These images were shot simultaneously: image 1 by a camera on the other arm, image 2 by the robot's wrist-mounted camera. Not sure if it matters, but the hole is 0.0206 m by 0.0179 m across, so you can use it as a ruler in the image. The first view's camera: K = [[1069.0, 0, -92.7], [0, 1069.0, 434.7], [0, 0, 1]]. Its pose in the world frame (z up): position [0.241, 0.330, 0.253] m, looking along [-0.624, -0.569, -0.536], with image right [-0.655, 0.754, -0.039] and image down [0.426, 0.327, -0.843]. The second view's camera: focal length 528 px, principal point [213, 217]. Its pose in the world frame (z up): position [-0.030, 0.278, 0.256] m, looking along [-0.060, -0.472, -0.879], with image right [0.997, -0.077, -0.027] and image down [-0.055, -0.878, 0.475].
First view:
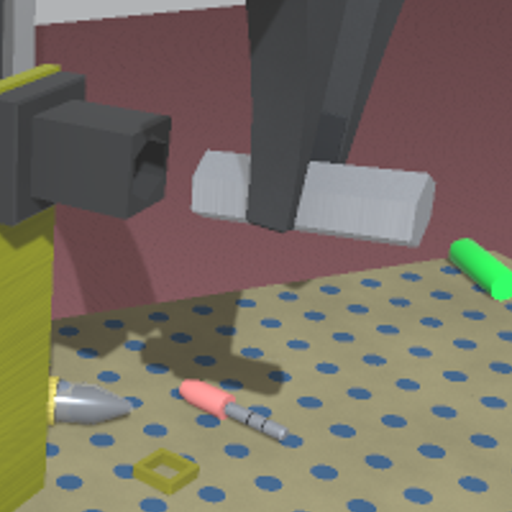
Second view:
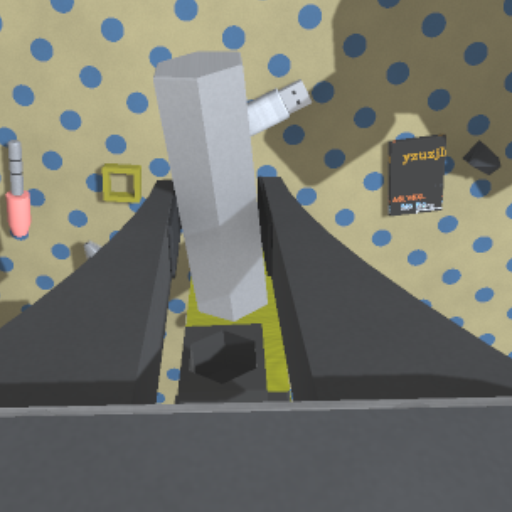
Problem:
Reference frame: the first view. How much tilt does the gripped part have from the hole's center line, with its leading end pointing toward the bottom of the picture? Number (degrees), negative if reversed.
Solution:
4
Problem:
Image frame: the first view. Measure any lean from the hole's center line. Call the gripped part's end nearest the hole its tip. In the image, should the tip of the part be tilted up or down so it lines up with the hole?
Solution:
up
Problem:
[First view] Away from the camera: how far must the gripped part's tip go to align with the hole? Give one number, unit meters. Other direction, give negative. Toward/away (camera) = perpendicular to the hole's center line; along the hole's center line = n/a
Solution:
0.0036
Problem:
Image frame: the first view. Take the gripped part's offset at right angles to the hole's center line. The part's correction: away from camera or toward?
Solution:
Away from the camera.
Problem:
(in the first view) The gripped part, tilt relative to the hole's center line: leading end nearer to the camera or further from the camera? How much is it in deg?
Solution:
Nearer, 2°
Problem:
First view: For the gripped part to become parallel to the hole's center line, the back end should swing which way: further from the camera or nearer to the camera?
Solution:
Nearer
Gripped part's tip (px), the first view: [204, 184]
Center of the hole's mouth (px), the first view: [149, 168]
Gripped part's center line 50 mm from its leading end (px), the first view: [386, 206]
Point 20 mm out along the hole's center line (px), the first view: [210, 181]
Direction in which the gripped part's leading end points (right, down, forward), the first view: [-0.79, -0.25, 0.57]
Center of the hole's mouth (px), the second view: [222, 355]
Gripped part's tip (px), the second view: [232, 295]
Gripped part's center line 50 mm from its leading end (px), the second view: [204, 107]
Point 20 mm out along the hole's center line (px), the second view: [217, 295]
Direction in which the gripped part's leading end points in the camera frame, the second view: [0.13, 0.84, 0.52]
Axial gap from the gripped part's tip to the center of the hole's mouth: 0.0200 m
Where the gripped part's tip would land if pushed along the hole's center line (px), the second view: [236, 355]
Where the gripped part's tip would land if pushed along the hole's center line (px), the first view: [142, 171]
